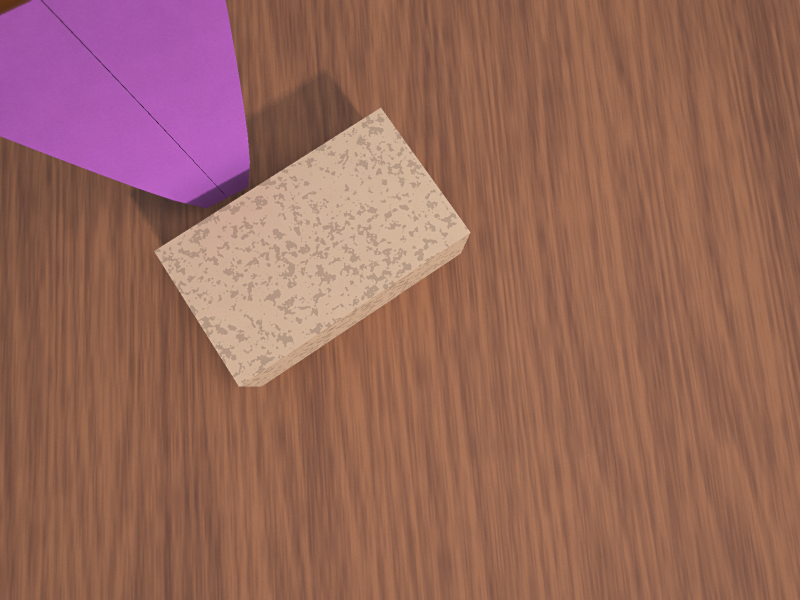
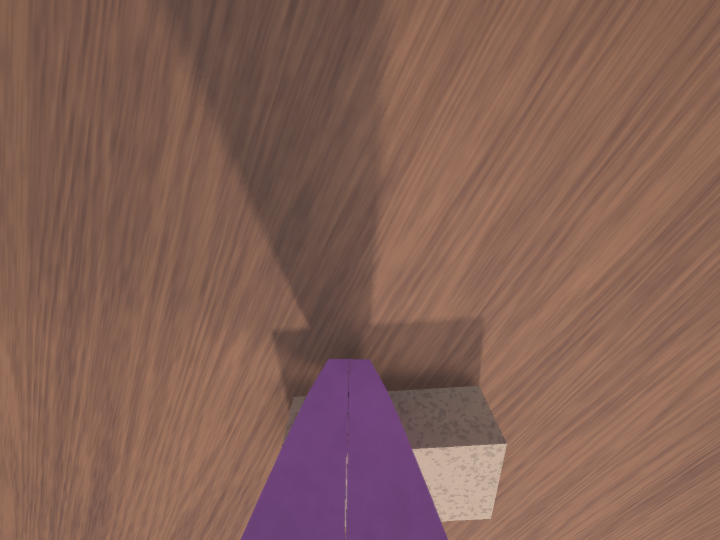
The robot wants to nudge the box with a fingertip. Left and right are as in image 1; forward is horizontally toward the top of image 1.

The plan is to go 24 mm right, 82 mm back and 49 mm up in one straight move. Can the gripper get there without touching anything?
No.
